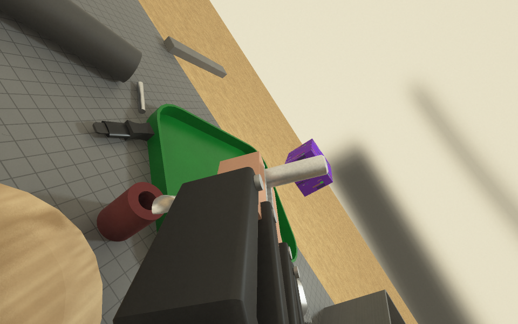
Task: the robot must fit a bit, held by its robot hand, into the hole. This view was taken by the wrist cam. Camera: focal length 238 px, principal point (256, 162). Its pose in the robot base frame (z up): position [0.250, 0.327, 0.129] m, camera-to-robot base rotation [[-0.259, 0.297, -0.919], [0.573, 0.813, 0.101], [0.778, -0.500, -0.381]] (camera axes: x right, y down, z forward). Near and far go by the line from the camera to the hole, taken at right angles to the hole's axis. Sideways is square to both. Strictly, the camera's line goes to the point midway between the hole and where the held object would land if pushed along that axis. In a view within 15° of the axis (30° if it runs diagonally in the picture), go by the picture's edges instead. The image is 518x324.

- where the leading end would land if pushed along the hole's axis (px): (144, 213)

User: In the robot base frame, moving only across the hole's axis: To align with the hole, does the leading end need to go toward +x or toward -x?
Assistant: -x

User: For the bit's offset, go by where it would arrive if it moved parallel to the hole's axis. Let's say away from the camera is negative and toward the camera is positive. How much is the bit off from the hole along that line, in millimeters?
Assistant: +6.9 mm

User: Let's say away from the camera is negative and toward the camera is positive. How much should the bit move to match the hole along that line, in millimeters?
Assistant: -6.9 mm
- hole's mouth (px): (148, 200)
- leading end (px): (154, 206)
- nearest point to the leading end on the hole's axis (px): (158, 192)

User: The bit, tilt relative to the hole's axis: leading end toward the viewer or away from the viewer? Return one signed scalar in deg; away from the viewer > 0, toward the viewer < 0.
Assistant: -9.9

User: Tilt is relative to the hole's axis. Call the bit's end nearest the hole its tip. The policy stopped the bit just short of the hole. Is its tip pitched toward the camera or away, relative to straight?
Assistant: Its tip is pitched toward the camera.
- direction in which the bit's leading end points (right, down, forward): [-0.95, 0.25, 0.17]

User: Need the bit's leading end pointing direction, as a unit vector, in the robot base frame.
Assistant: [0.17, -0.33, -0.93]

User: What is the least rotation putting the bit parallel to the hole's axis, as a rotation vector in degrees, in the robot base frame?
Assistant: [19, 10, 0]

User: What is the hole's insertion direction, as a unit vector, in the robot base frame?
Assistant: [0.00, 0.00, -1.00]
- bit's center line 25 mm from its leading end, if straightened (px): (189, 181)
